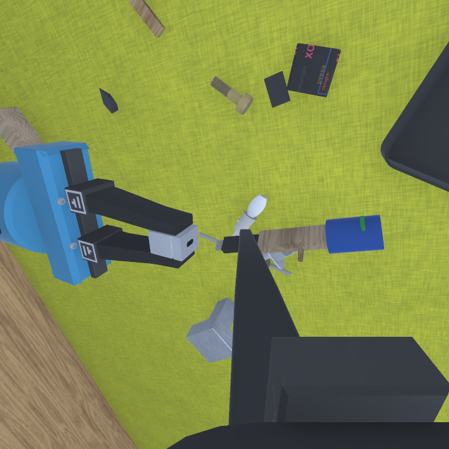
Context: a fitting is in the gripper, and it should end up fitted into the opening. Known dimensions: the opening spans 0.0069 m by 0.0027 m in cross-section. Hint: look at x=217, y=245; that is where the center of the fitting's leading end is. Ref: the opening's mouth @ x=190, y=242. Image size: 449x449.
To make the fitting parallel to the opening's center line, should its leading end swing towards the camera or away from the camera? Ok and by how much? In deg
9° towards
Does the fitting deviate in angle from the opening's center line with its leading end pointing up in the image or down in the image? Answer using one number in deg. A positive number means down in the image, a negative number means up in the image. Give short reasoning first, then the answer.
Leading end at x=217, y=245
50 mm back along its center line: x=302, y=238
If it were straight, that would be at x=303, y=265
The difference has a component of 25.3 px up in the image
At about 1.97 px/mm, that's 25.3 / 1.97 = 12.8 mm
Its back end leans asin(12.8 / 50) = 15° that way, so its leading end points down in the image
Answer: 15
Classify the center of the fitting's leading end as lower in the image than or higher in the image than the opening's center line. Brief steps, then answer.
Leading end at x=217, y=245, opening at x=190, y=242
Gap along the axis ≈ 16.5 mm
Pushed straight in, it lands at x=193, y=240
Its miss has a component of 3.3 px up in the image
Scale that way ≈ 1.65 px/mm
Offset = 3.3 / 1.65 = 2.0 mm
Answer: Higher
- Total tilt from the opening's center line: 17°
